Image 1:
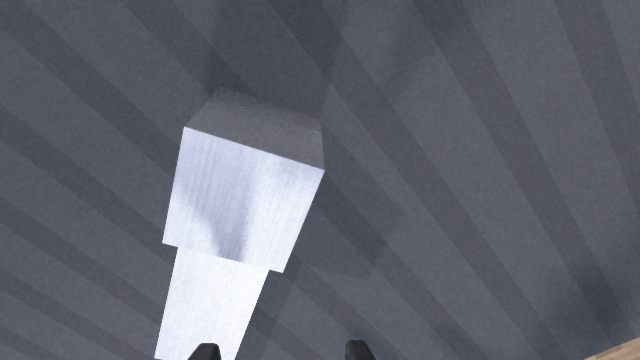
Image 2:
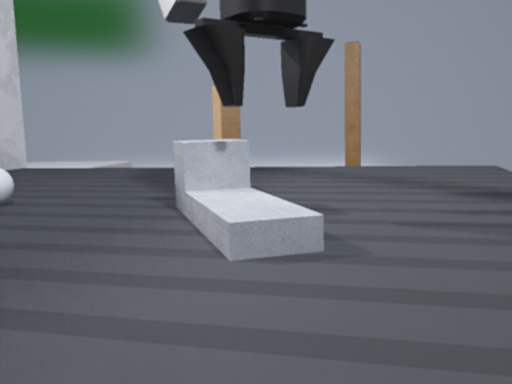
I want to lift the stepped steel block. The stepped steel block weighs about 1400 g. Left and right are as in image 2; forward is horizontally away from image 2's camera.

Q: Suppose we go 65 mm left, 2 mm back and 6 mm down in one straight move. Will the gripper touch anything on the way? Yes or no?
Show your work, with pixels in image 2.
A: Path of the gripper's tip: (265, 106) to (161, 118)
Height above the table: 70 mm to 64 mm
Nothing is in the way.
Answer: No
